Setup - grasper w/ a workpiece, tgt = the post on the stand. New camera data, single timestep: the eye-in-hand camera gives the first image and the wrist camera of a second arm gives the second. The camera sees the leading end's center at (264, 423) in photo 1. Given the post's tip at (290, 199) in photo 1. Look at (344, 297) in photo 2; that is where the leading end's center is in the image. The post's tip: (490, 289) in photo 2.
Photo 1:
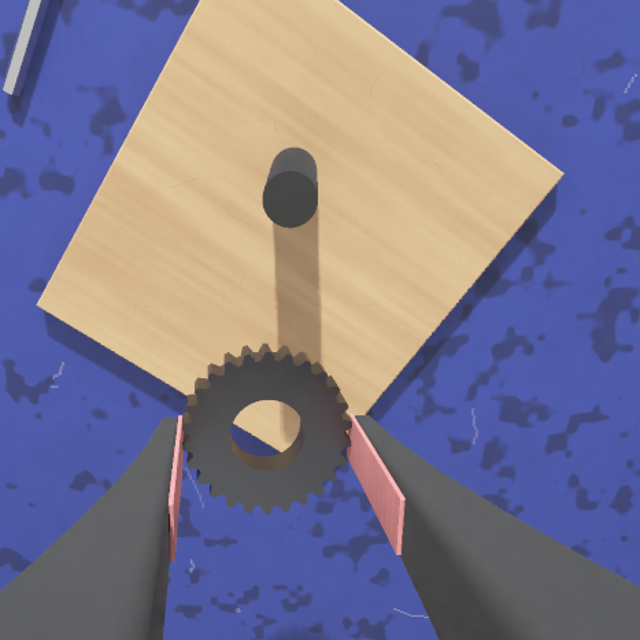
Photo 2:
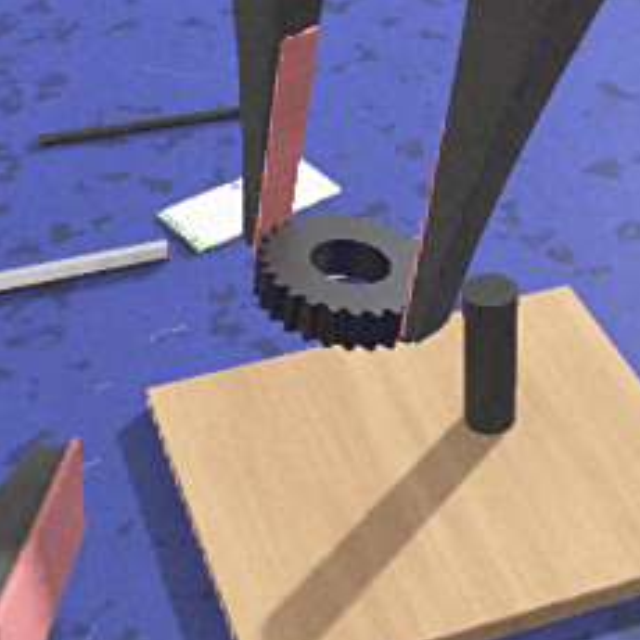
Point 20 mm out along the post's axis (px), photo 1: (287, 222)
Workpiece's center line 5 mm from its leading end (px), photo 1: (266, 431)
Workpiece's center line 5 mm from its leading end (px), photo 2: (348, 273)
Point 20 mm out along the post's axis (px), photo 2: (490, 204)
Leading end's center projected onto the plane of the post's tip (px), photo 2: (351, 387)
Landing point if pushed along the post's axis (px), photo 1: (270, 379)
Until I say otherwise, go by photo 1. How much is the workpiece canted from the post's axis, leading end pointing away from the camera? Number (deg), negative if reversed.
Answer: +10
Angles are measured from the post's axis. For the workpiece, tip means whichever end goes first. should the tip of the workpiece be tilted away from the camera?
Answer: no
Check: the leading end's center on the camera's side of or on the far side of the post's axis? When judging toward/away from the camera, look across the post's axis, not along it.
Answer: Far side
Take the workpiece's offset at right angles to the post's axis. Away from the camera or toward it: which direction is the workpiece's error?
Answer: Away from the camera.
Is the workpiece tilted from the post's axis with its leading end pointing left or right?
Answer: Left
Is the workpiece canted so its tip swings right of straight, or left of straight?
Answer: Left
